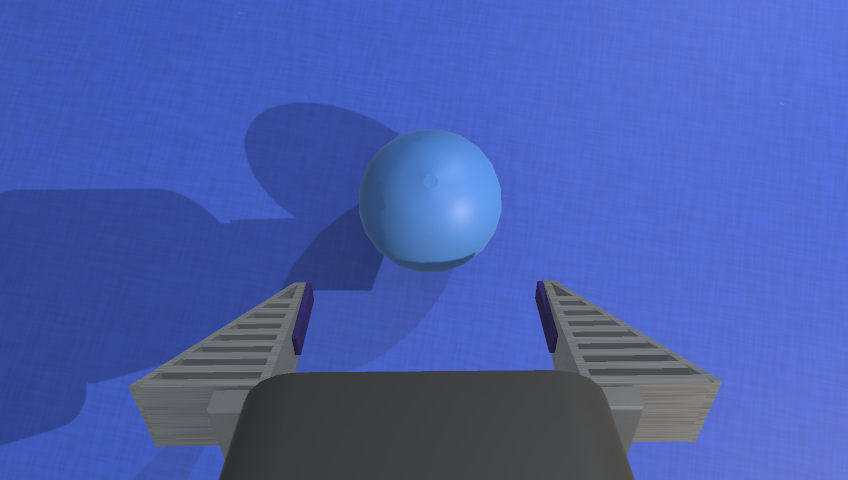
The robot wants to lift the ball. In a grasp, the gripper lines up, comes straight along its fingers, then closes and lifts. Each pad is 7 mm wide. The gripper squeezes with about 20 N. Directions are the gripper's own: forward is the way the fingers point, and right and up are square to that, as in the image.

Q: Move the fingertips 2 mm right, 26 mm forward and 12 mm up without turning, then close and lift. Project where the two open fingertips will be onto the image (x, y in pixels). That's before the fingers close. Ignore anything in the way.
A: (328, 207) and (532, 205)

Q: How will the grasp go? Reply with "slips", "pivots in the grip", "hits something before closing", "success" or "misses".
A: success
